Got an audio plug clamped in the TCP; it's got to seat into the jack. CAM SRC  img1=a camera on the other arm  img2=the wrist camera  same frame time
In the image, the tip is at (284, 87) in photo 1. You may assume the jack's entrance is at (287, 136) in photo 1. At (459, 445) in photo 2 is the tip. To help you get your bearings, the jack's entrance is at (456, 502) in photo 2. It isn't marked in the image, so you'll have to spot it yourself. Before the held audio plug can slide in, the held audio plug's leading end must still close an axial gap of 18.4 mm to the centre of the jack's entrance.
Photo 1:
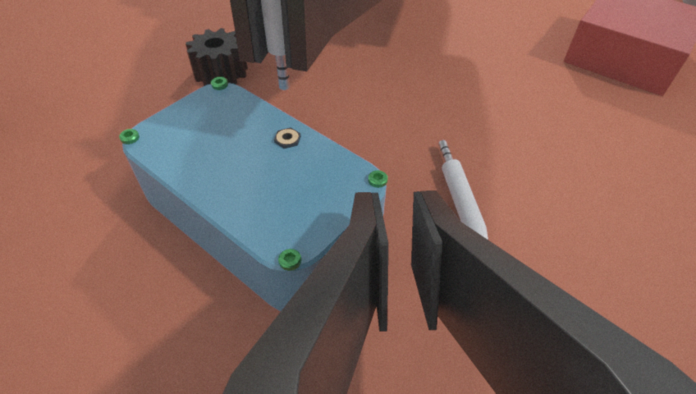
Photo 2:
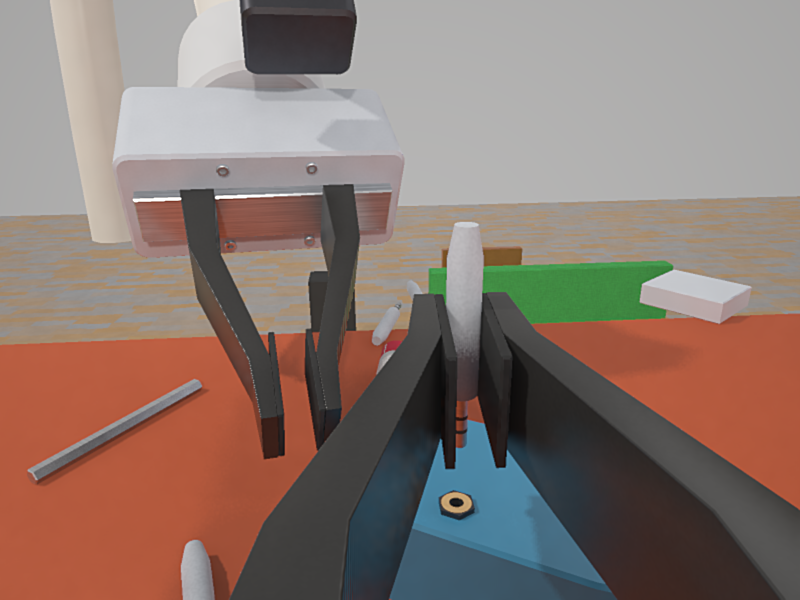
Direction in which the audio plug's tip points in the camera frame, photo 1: [-0.01, 0.65, 0.76]
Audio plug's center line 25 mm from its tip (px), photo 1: (276, 13)
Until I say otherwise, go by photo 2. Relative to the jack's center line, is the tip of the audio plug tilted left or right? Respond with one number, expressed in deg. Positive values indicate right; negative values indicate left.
0
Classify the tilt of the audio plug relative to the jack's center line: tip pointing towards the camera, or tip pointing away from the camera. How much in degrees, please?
0°
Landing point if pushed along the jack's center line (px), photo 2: (457, 509)
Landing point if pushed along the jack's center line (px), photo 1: (289, 131)
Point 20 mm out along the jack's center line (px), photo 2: (458, 433)
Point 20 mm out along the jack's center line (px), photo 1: (281, 88)
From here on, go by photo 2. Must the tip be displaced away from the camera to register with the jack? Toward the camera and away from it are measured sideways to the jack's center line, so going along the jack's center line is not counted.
Yes
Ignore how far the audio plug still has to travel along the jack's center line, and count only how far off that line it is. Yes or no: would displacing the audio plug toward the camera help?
No
